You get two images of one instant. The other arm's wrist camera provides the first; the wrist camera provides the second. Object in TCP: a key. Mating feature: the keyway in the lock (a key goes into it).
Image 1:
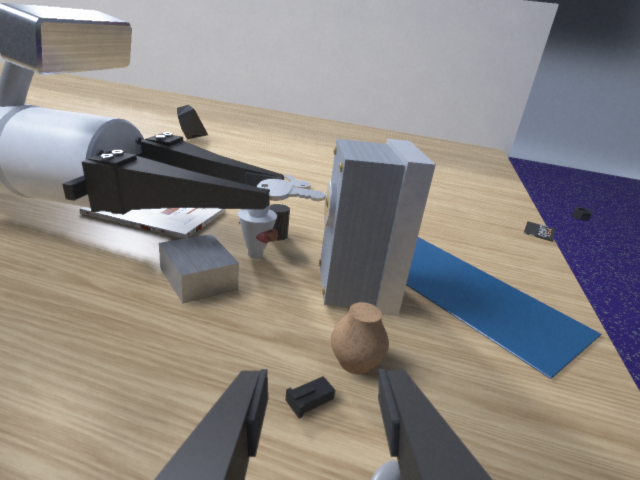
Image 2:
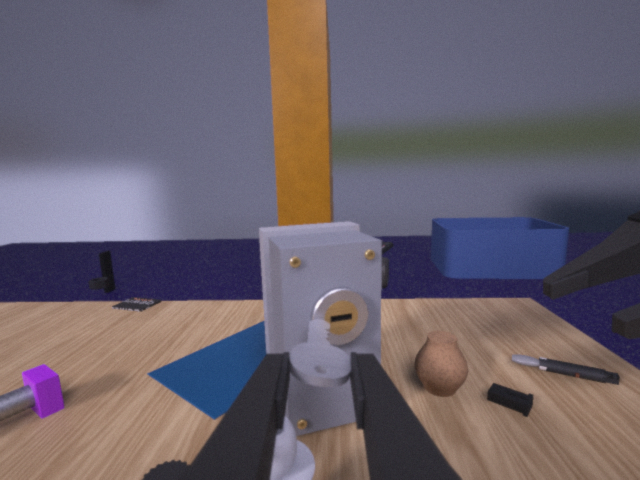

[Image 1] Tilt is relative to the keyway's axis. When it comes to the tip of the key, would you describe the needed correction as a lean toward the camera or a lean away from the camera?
Away
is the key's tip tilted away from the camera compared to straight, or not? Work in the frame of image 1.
no
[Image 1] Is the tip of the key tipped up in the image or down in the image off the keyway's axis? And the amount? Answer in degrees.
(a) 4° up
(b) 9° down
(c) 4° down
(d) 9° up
c
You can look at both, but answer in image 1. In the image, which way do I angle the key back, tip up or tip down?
Tip up
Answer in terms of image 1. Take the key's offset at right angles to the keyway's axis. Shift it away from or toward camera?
Toward
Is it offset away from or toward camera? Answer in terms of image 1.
Away
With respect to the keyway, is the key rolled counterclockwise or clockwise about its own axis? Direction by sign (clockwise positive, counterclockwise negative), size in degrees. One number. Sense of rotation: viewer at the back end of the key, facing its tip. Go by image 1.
10
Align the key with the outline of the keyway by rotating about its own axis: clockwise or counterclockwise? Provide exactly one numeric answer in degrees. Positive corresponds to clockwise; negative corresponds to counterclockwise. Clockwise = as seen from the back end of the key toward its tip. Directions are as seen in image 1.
-10
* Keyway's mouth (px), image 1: (327, 203)
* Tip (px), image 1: (324, 197)
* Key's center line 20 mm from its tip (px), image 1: (290, 191)
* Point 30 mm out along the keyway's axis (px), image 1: (270, 198)
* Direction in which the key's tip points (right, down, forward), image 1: [0.97, 0.17, -0.17]
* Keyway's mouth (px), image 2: (341, 317)
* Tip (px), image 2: (320, 321)
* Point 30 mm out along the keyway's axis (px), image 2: (373, 352)
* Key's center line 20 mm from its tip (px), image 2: (320, 347)
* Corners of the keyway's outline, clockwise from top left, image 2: (330, 316), (352, 313), (352, 319), (330, 322)
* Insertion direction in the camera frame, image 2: [-0.29, -0.17, 0.94]
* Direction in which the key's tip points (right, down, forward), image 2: [0.00, -0.22, 0.97]
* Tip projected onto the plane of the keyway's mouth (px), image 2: (319, 321)
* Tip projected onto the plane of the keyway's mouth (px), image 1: (325, 197)
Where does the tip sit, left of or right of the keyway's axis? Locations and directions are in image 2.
Left
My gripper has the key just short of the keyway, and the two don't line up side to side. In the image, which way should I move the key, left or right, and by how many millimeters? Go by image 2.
Right, 9.2 mm
